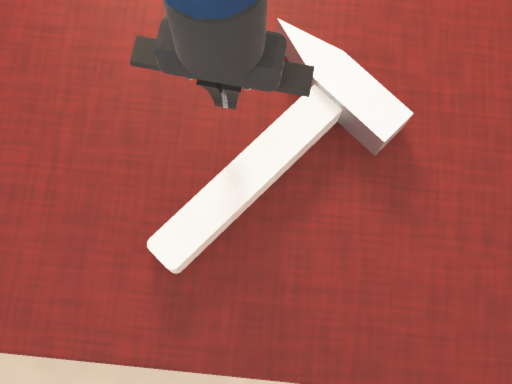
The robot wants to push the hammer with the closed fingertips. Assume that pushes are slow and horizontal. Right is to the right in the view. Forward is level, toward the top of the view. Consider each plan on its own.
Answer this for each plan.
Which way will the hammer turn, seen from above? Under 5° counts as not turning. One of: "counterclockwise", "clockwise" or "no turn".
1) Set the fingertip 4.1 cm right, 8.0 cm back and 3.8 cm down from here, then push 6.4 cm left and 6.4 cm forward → clockwise
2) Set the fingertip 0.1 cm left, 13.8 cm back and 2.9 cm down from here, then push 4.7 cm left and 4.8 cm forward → clockwise
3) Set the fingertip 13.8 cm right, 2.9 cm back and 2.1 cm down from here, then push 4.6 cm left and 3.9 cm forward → no turn
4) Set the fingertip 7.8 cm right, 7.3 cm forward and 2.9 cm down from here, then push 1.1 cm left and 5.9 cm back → counterclockwise
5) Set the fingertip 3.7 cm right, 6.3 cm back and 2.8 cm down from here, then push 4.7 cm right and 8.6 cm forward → clockwise
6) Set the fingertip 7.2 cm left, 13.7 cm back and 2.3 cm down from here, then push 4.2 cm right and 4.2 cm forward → no turn
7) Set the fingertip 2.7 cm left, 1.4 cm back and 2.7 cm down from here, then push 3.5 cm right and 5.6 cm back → counterclockwise
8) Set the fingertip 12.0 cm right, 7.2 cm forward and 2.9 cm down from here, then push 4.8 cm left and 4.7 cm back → counterclockwise
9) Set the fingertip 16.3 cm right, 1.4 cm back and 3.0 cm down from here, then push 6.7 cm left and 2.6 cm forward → no turn
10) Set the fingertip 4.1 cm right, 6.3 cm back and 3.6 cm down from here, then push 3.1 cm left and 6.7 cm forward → clockwise
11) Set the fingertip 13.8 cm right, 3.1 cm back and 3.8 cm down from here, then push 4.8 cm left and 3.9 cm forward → no turn
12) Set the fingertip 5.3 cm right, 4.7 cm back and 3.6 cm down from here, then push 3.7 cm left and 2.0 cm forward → clockwise
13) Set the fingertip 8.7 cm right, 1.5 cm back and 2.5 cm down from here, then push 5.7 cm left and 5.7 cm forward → clockwise
